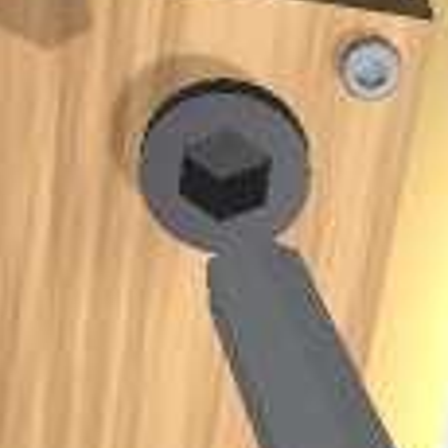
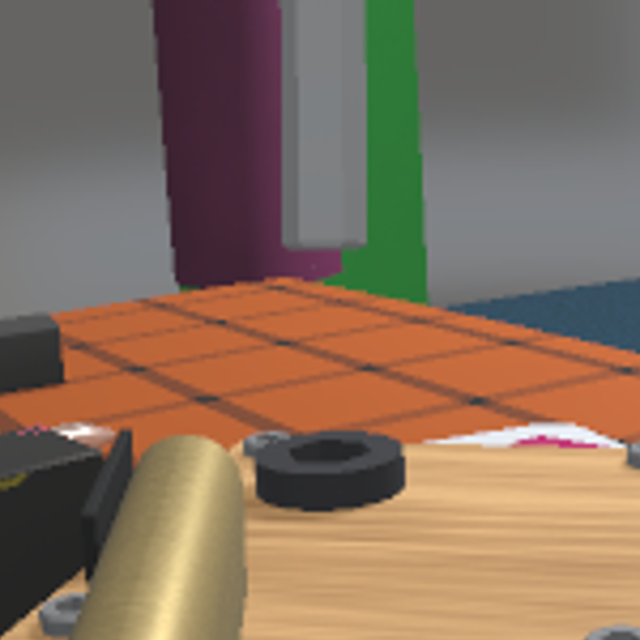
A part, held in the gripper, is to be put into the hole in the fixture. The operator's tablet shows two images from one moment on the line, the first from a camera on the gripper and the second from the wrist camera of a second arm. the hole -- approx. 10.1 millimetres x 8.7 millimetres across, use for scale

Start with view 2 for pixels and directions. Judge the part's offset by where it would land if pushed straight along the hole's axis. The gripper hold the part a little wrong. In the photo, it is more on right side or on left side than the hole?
Right side

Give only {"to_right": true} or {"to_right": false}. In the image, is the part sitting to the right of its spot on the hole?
{"to_right": true}

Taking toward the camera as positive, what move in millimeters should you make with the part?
3 mm

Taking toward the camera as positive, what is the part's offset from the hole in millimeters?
-3 mm

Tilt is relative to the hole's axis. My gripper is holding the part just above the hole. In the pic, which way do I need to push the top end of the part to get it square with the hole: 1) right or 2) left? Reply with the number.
2

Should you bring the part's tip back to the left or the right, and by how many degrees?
The right, 3°

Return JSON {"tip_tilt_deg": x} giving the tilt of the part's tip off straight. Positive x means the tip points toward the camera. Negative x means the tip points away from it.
{"tip_tilt_deg": 10}

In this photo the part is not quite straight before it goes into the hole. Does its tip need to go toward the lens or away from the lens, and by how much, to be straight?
Away from the lens, 10°
